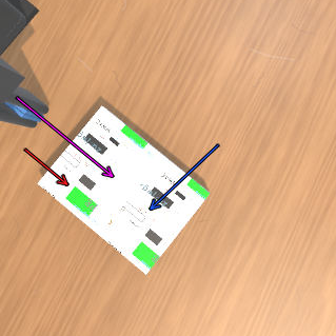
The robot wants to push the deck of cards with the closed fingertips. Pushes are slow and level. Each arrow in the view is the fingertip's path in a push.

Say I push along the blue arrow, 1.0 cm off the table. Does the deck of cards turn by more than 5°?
Yes.
